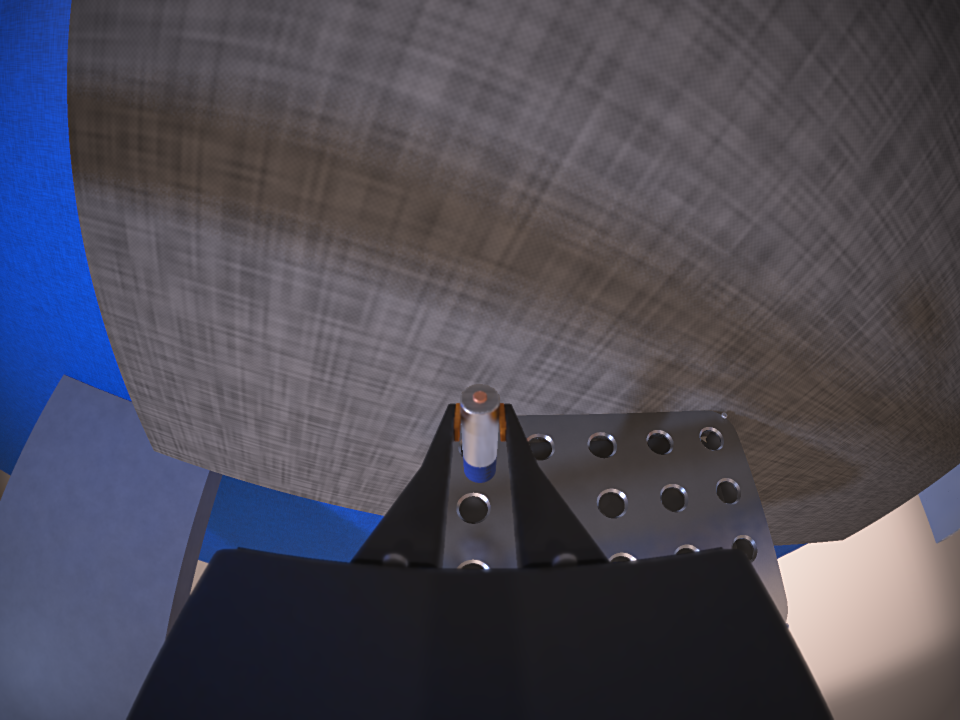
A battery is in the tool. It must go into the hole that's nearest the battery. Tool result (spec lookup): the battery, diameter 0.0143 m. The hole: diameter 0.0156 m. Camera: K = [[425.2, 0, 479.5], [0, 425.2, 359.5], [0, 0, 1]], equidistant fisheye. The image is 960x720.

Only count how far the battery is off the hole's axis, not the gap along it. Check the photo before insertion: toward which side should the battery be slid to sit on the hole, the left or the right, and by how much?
The left, 3.5 mm
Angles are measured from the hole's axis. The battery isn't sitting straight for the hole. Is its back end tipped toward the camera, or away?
Away
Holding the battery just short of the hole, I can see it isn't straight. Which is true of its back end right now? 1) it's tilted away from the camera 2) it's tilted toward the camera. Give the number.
1
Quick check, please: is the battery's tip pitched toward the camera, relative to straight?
Yes
